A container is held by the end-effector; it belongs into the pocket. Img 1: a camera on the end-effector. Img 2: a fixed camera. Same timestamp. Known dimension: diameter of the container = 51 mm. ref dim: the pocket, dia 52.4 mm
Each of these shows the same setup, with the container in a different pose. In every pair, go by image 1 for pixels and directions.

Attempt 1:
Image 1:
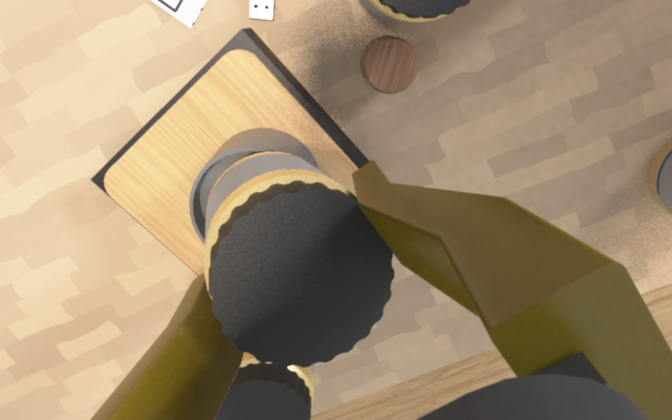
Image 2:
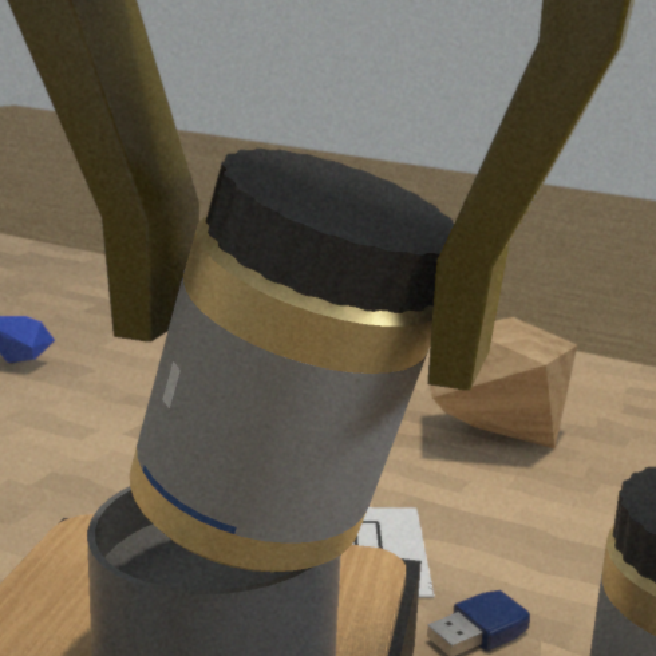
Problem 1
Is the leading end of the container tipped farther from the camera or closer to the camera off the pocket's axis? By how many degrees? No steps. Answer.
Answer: 12.3° farther

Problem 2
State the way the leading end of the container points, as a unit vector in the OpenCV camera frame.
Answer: [-0.23, -0.20, 0.95]

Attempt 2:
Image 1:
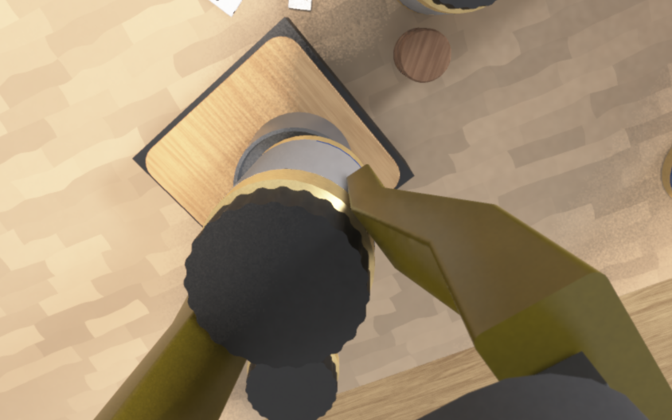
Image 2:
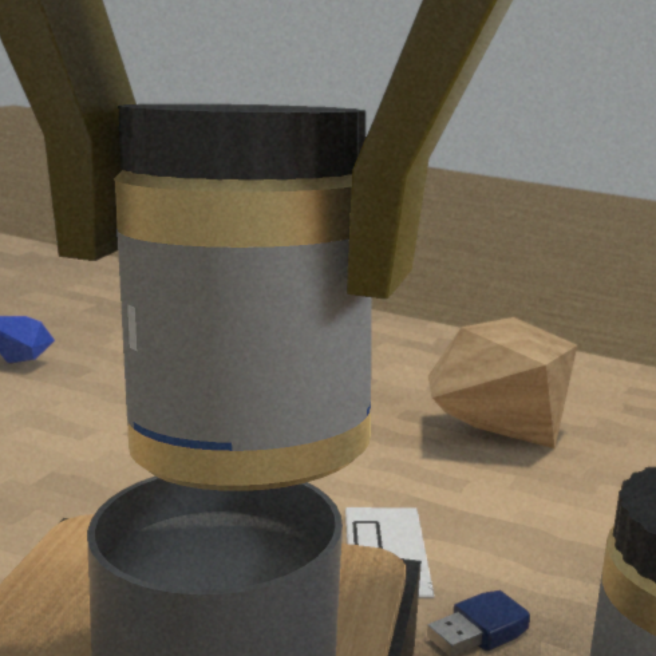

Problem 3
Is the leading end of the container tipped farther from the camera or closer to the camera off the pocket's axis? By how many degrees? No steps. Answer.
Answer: 0.4° farther

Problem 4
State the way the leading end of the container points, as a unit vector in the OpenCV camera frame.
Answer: [0.10, -0.32, 0.94]
